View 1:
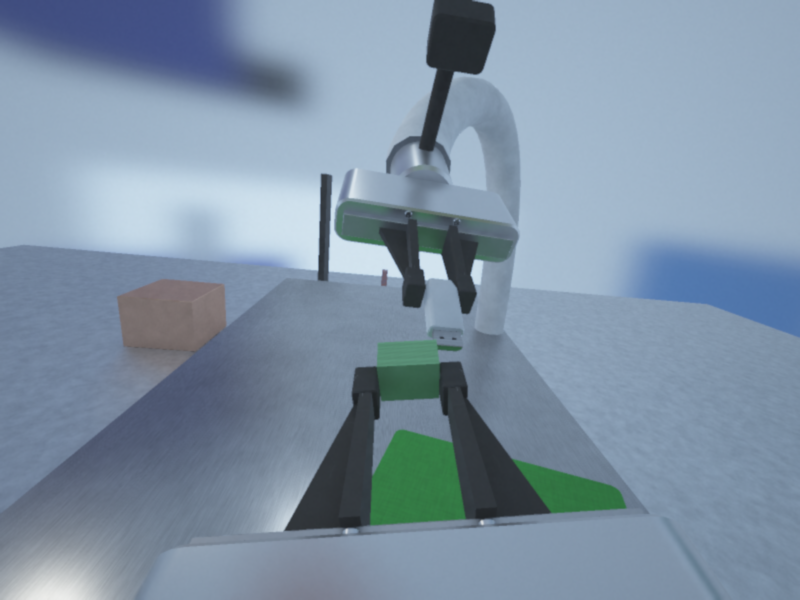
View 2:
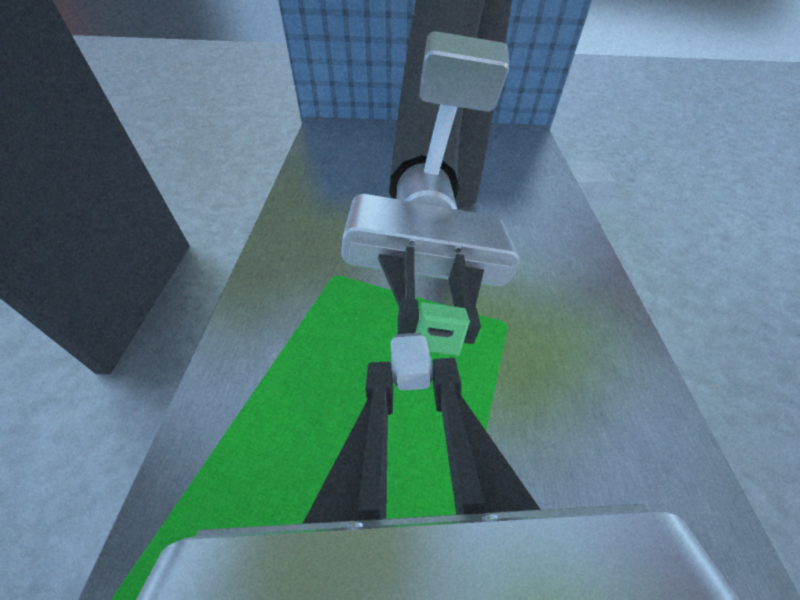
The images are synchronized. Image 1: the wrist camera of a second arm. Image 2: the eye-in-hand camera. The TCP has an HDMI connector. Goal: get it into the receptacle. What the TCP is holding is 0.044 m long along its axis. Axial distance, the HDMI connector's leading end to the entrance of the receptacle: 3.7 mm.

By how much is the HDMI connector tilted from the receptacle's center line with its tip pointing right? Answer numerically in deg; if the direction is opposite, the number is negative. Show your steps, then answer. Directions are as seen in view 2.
Tip at [407, 337]
30 mm back along its center line: [411, 365]
If it were straight, that would be at [409, 373]
The difference has a component of 3.0 px right
At about 2.17 px/mm, that's 3.0 / 2.17 = 1.4 mm
Its rear end leans asin(1.4 / 30) = 3° that way, so its tip points left
=> -3
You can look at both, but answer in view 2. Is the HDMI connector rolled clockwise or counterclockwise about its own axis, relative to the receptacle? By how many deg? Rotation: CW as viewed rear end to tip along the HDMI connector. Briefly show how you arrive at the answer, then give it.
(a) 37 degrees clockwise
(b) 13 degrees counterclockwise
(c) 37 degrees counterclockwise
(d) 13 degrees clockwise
Across its tip, its midline runs from [394, 338] to [420, 336]
Matched to the receptacle, that would run from [394, 335] to [420, 338]
So it's rolled about 13° counterclockwise
=> b
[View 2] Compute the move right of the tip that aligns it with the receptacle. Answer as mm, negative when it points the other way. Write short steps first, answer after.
Tip at [407, 337], receptacle at [440, 332]
Gap along the axis ≈ 3.7 mm
Pushed straight in, it lands at [407, 333]
Its miss has a component of 32.4 px left
Scale that way ≈ 1.84 px/mm
Offset = 32.4 / 1.84 = 17.6 mm
=> +17.6
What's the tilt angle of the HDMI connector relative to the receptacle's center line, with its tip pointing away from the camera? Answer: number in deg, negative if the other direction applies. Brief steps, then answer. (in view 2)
If it were straight, the HDMI connector would be seen about 34° from end-on
It's seen about 25° from end-on
Its rear end leans 34 - 25 = 9° towards the camera, so its tip points away from the camera
=> +9
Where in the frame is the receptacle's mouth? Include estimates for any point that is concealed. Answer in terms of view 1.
[411, 351]
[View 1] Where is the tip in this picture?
[447, 348]
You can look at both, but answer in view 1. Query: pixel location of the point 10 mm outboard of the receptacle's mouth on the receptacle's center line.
[410, 336]
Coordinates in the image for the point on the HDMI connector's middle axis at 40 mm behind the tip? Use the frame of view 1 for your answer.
[439, 288]
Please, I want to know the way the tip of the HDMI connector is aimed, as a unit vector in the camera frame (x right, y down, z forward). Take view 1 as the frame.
[0.04, 0.73, -0.68]
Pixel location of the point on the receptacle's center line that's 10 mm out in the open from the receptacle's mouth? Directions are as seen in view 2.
[442, 343]
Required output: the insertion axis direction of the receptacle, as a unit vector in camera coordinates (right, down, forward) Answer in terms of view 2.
[-0.03, -0.47, 0.88]
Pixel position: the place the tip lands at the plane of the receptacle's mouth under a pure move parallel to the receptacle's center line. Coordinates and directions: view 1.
[448, 354]
